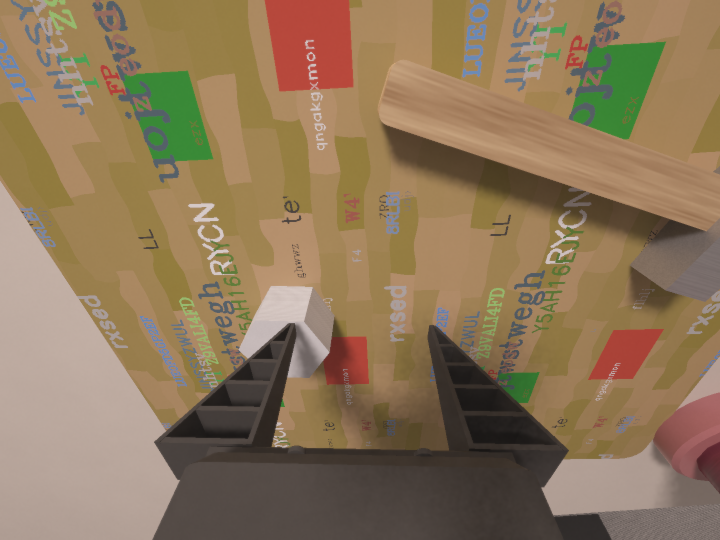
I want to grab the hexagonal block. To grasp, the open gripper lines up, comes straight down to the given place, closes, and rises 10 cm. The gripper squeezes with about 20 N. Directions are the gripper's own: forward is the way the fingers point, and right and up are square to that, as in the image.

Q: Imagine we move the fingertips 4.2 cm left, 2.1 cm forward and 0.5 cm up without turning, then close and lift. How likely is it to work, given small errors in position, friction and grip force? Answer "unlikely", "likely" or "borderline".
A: borderline
